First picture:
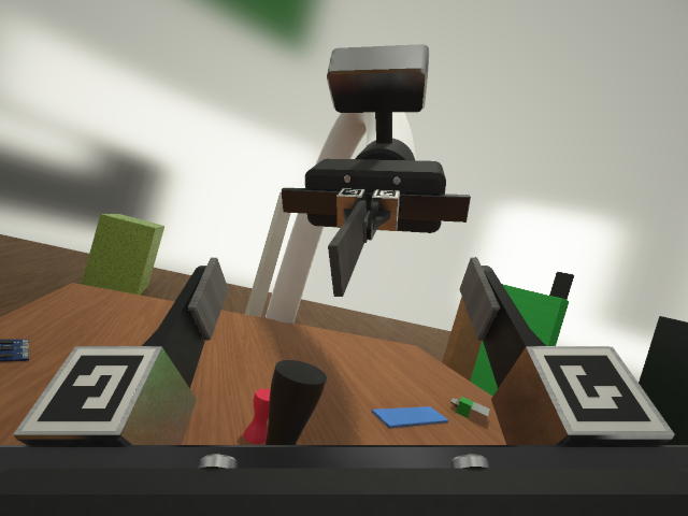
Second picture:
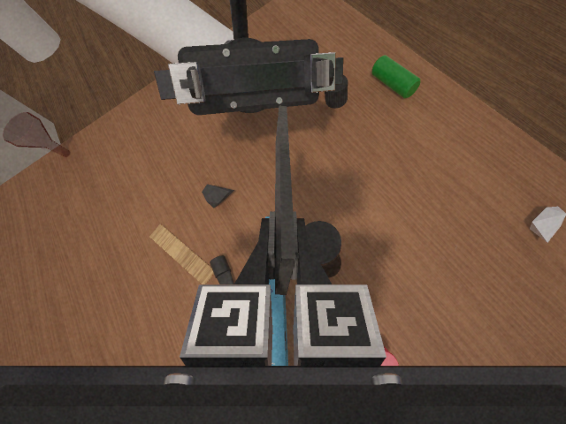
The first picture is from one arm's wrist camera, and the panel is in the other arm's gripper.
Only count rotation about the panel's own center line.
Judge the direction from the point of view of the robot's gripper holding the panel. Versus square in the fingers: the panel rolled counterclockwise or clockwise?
clockwise

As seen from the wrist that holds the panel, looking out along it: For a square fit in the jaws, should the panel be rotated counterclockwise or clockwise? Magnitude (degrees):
counterclockwise, 6°
